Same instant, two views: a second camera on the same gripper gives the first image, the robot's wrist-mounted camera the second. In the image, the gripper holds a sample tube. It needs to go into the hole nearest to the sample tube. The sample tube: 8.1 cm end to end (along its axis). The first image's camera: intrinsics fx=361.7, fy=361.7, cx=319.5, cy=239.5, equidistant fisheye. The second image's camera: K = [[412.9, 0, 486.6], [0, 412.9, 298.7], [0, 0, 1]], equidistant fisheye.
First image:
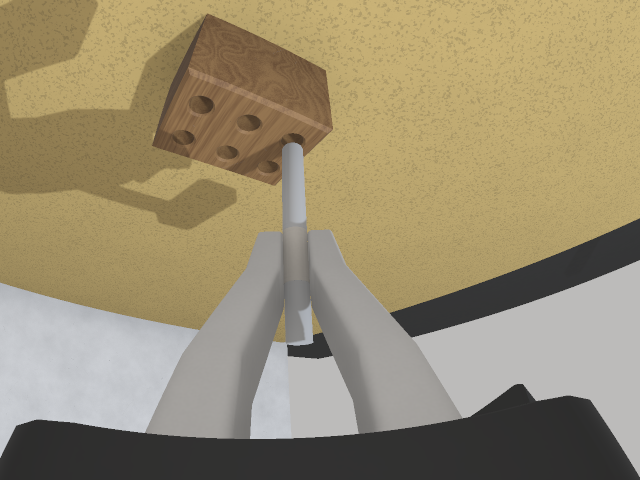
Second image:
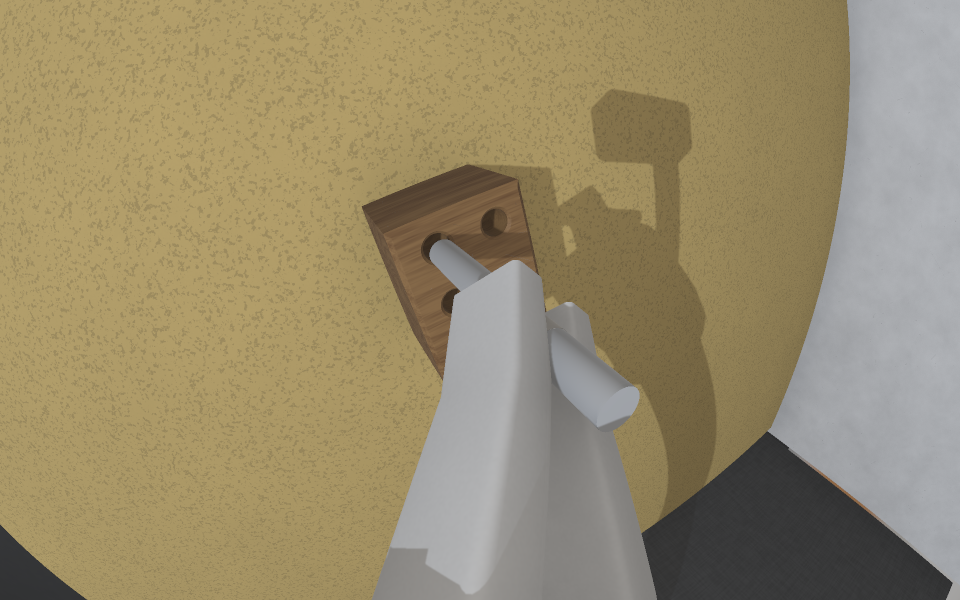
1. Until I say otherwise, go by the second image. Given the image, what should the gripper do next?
It's lined up and straight, so push it straight in.
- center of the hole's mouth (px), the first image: (292, 142)
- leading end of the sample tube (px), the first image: (292, 148)
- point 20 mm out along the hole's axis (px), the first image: (293, 179)
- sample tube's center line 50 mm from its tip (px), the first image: (295, 256)
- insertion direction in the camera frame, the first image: [-0.06, -0.89, 0.45]
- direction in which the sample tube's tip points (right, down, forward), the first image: [-0.06, -0.89, 0.45]
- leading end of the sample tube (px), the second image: (442, 252)
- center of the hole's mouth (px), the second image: (438, 248)
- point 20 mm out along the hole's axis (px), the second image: (462, 269)
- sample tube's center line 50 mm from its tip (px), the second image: (523, 324)
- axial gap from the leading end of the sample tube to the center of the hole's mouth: 4 mm
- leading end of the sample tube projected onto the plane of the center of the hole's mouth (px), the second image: (438, 248)
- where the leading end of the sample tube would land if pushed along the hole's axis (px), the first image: (292, 142)
